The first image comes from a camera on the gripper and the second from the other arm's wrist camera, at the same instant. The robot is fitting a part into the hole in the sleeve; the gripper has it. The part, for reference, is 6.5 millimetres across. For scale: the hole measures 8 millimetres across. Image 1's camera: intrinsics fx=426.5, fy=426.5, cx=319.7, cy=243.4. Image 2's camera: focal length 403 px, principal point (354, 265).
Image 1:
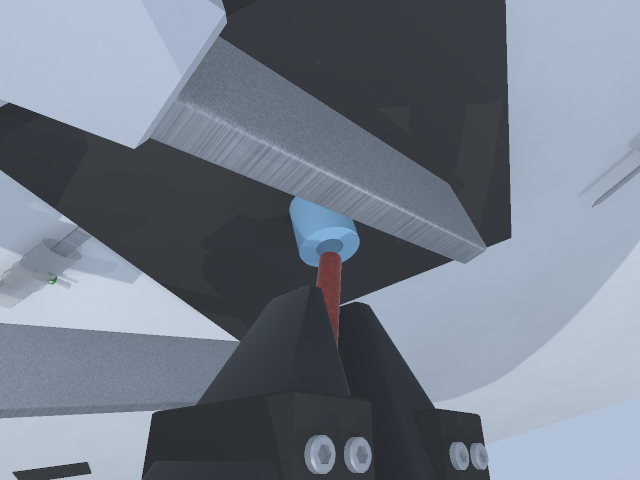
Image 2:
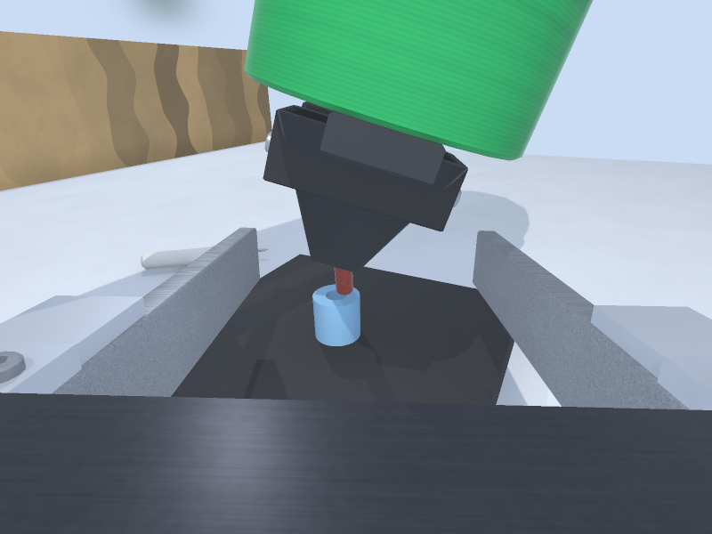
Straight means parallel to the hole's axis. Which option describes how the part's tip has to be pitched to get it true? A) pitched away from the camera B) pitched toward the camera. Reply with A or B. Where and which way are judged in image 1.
B
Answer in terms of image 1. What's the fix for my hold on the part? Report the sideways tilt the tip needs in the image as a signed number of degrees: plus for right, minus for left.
-13°
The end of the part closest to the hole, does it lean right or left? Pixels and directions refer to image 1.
It leans right.
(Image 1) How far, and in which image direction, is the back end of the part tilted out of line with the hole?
13° to the left
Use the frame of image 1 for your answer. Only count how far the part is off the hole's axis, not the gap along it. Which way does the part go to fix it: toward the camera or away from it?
Toward the camera, 4.0 mm.
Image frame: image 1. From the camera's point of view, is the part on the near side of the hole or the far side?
The far side.
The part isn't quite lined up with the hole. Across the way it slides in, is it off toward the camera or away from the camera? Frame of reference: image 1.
away
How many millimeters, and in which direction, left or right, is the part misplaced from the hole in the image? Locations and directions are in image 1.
0.8 mm, left
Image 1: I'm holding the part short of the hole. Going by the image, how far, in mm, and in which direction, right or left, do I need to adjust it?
0.8 mm, right
